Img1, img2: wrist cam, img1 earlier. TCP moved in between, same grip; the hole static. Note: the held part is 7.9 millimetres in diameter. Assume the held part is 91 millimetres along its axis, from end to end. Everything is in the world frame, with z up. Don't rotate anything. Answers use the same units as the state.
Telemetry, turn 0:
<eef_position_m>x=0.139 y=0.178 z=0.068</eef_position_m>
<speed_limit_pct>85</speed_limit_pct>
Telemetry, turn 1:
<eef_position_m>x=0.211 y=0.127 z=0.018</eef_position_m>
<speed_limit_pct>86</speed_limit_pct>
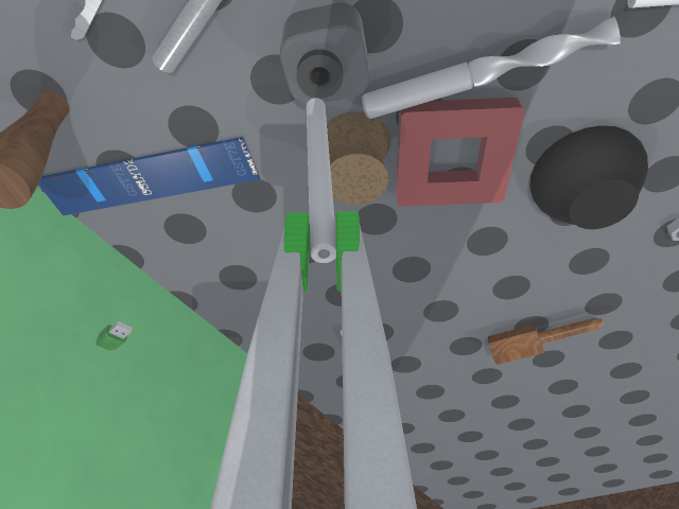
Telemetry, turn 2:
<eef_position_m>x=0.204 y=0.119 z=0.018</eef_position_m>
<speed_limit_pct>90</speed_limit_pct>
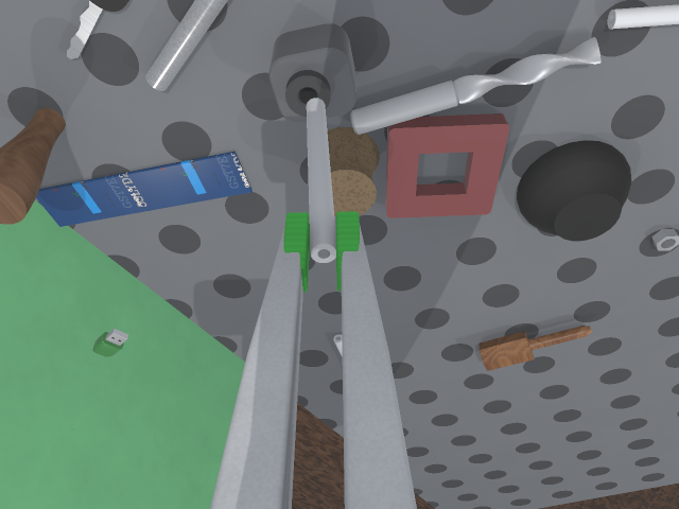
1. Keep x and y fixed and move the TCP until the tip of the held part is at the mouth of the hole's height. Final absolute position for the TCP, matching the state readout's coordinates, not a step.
x=0.204 y=0.119 z=0.008
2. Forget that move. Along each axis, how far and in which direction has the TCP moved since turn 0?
x=0.065 y=-0.059 z=-0.050
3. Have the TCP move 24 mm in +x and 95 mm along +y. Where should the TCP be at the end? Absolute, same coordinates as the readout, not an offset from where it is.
x=0.228 y=0.214 z=0.018
